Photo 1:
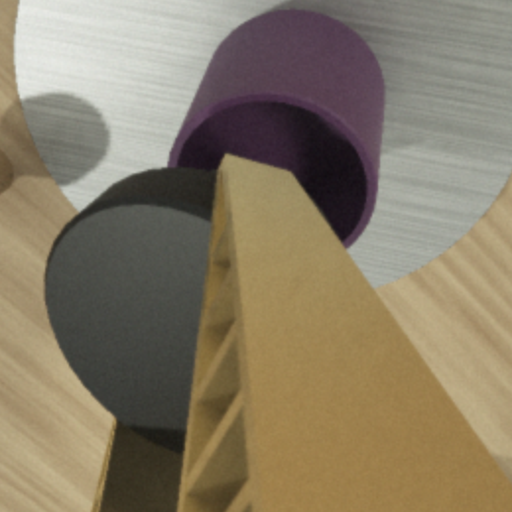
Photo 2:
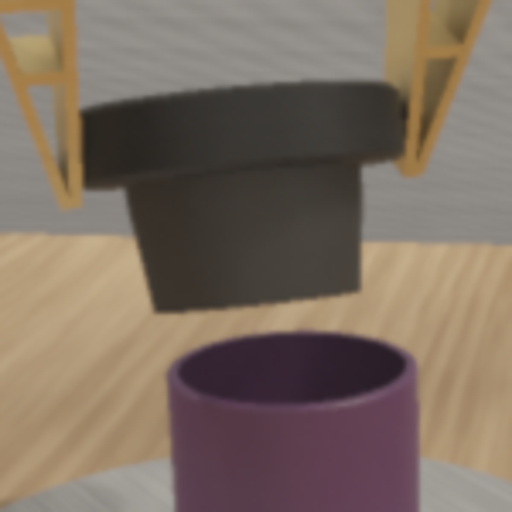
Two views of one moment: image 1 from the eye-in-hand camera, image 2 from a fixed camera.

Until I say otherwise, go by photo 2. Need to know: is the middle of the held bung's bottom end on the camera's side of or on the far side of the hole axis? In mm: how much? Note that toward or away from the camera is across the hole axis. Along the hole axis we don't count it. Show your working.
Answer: Photo 2: leading end at (258, 302), hole at (293, 366)
Photo 1: leading end at (253, 246), hole at (269, 189)
Let g be the gap along the axis, d the offset away from photo 2's camera, and s the offset to the right in photo 2
s ≈ -4.7 mm
In photo 2 it looks 9.5 mm out along the axis: 0.95 g + 0.31 d = 9.5
In photo 1 it looks -0.1 mm across the axis (right is positive): -0.91 d + 0.41 s = -0.1
Solving: g = 10.7 mm, d = -2.0 mm
So: 2.0 mm to the camera's side

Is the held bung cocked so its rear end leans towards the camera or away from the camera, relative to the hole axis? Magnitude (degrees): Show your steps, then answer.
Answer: If it were straight, the held bung would be seen about 74° from end-on
It's seen about 88° from end-on
Its rear end leans 88 - 74 = 14° away from the camera, so its leading end points towards the camera
So: 14° away

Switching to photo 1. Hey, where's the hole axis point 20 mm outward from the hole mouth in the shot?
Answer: (251, 256)

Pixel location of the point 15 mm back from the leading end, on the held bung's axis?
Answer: (217, 292)

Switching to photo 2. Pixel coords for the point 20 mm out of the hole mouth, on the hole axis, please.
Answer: (288, 236)

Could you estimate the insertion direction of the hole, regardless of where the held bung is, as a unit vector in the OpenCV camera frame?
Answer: [0.00, 0.95, 0.32]

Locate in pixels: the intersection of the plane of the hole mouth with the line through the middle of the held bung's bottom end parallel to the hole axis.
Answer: (261, 371)

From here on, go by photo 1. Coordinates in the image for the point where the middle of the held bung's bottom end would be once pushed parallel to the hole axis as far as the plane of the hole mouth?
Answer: (262, 212)

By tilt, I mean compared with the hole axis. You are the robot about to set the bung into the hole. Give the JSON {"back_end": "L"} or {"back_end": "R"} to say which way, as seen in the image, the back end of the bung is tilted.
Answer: {"back_end": "L"}

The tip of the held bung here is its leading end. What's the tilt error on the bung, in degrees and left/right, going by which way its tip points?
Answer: 14° right

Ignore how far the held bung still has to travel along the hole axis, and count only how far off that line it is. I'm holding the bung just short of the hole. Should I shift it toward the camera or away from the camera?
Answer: I should shift it toward the camera.

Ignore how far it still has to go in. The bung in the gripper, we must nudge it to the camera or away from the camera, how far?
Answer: To the camera, 5.1 mm.
